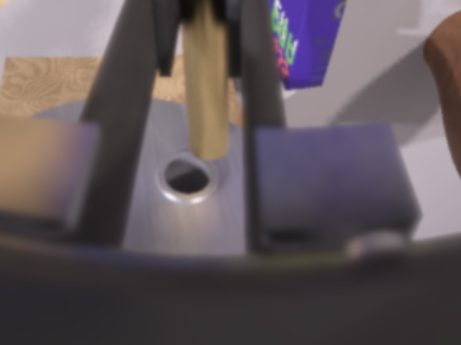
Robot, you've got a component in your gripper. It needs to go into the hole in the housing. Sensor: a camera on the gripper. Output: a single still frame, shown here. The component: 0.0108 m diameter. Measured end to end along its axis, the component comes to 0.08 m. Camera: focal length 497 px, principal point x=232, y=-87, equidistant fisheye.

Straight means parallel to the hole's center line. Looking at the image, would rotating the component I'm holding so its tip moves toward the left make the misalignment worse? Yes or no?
No
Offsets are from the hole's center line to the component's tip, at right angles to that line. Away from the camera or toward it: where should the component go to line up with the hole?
Toward it
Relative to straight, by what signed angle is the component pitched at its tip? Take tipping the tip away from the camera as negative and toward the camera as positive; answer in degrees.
+7°
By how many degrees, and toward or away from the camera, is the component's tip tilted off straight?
7 degrees, toward the camera.
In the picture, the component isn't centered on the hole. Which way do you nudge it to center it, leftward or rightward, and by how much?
Leftward, 5.0 mm
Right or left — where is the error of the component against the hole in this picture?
Right
